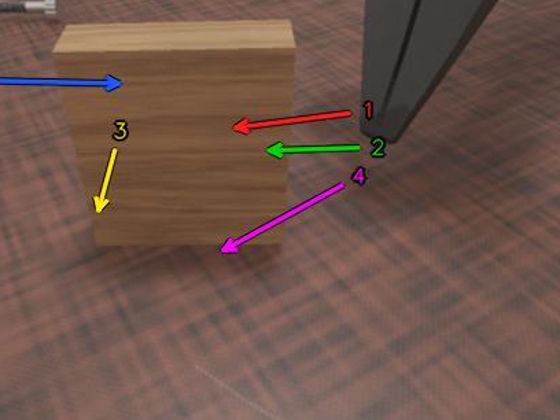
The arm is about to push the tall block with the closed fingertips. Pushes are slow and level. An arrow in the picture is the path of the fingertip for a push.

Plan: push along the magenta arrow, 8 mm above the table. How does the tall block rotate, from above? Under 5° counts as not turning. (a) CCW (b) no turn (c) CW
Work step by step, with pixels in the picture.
The push goes from (342, 185) to (223, 250).
In the picture, it goes mostly left.
The center of mass is at (184, 143). Projected to the push's height, it's at (189, 211).
The push's line passes below the center of mass.
Pushing left, below the center of mass, turns it clockwise.
Answer: c
